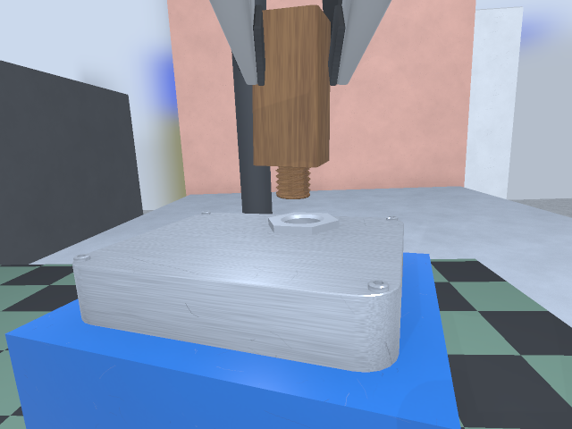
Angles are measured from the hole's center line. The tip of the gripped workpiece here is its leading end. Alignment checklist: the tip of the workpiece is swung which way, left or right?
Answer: left
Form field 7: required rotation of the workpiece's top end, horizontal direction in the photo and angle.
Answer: Left, 2°
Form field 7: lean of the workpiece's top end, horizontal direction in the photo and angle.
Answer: Right, 2°
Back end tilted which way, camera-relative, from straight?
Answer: Toward the camera.
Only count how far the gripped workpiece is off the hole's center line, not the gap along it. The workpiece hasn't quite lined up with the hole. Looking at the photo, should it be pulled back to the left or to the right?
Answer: It should be pulled back to the right.
